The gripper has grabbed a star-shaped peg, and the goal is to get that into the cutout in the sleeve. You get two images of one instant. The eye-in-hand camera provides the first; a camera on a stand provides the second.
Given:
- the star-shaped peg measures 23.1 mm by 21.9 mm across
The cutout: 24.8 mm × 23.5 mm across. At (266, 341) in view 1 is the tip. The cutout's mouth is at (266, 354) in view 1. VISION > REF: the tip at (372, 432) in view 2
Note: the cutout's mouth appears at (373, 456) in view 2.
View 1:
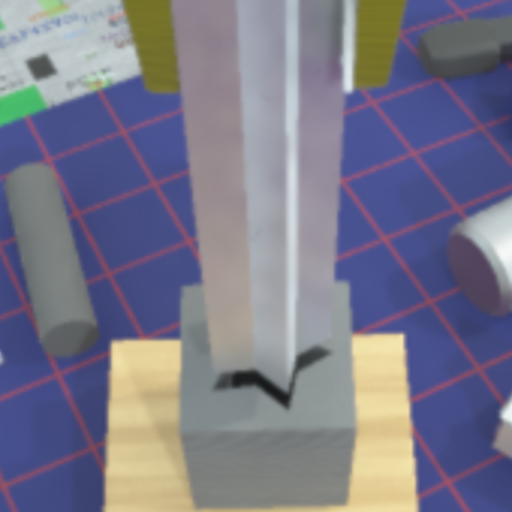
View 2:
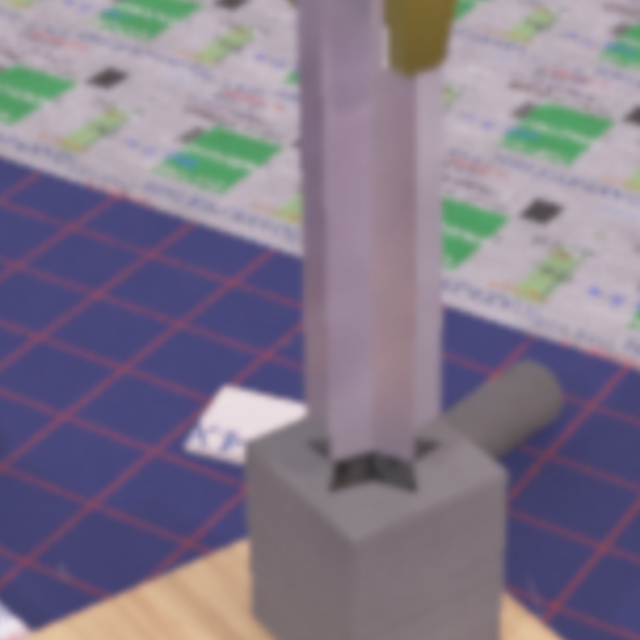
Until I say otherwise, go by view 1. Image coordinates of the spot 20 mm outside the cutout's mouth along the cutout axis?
(264, 300)

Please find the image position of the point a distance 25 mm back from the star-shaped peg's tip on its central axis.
(263, 270)

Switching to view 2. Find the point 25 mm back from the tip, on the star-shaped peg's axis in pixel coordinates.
(372, 312)

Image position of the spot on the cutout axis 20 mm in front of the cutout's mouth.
(372, 361)

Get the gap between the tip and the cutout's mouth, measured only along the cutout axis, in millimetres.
5.2

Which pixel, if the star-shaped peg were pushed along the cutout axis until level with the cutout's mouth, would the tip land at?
(372, 456)

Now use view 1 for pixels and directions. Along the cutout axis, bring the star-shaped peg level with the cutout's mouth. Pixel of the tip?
(266, 354)

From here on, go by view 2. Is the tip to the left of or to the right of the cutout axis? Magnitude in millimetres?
0.1 mm left
